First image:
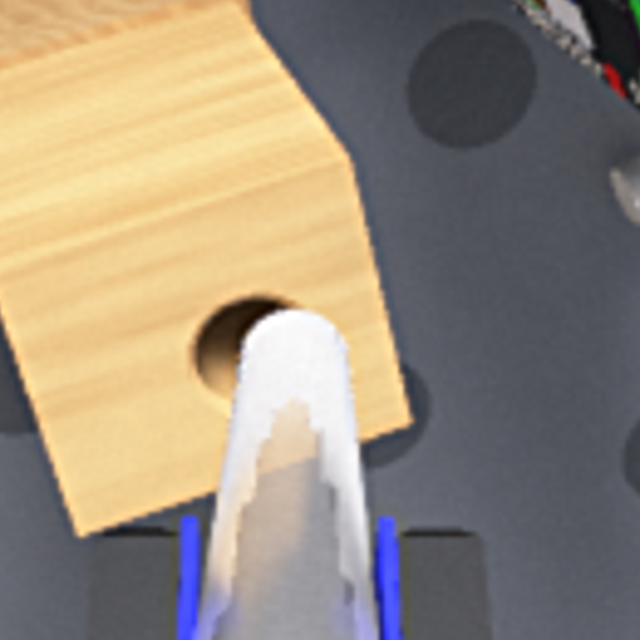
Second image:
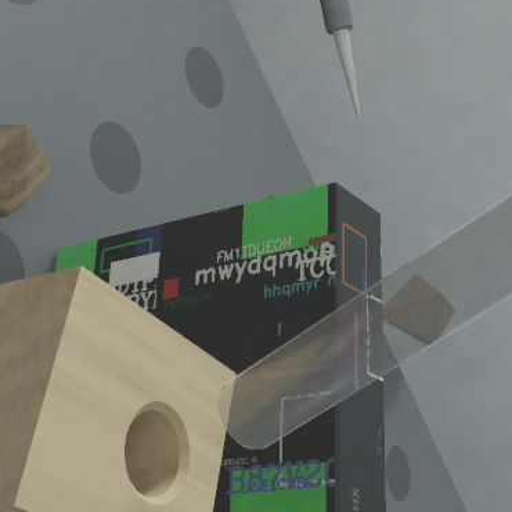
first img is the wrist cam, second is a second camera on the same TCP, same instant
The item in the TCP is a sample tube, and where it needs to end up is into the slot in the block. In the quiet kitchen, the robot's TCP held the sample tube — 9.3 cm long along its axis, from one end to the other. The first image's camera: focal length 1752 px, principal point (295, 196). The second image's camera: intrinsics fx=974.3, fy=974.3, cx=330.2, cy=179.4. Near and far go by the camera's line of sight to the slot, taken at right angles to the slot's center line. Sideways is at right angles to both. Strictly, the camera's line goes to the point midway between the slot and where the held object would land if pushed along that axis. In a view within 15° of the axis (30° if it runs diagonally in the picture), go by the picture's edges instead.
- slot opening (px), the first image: (254, 355)
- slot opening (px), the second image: (158, 452)
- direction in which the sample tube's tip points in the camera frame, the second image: [-0.75, 0.55, 0.37]
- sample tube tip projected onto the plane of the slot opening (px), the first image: (266, 307)
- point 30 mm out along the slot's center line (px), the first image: (336, 529)
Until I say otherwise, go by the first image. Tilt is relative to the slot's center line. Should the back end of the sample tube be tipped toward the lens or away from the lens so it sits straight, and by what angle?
Away from the lens, 20°
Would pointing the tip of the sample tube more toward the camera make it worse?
No
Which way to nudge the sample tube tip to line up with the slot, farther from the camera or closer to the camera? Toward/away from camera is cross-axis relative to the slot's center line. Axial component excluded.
farther
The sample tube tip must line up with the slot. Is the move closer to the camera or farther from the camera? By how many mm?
4.2 mm farther
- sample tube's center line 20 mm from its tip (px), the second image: (356, 344)
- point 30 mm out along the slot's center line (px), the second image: (354, 432)
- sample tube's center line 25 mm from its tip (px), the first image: (292, 439)
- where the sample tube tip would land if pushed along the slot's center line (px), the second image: (176, 425)
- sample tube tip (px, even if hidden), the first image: (294, 362)
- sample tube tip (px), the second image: (241, 417)
